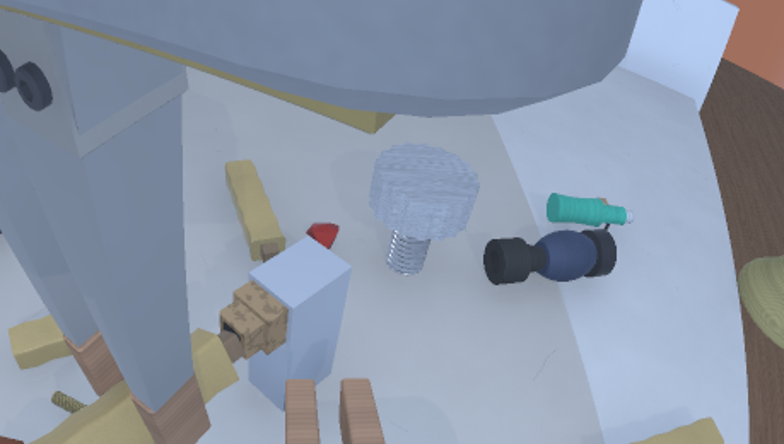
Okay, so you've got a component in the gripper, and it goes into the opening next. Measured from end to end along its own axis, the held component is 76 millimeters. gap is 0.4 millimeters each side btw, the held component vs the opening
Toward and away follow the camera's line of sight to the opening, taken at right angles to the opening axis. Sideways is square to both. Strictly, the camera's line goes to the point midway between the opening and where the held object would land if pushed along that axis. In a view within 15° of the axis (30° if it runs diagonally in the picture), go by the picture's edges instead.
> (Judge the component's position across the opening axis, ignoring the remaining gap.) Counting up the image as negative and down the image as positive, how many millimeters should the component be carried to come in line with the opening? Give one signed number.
-1.9 mm
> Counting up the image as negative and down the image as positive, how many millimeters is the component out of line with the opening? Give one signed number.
+1.9 mm
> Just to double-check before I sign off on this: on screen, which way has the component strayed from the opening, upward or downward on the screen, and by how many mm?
Downward, 1.9 mm
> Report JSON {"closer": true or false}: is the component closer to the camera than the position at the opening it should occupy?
{"closer": true}
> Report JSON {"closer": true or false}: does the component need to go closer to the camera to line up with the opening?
{"closer": false}
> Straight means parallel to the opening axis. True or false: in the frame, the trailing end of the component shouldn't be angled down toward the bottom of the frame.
True
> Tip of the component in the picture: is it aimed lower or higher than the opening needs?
higher
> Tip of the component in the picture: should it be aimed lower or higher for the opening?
lower
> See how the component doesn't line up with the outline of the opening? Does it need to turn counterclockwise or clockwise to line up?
clockwise
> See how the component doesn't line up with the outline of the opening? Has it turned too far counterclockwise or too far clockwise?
counterclockwise
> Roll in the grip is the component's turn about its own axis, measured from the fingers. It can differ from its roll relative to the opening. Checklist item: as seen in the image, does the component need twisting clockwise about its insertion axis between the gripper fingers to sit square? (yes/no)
Yes
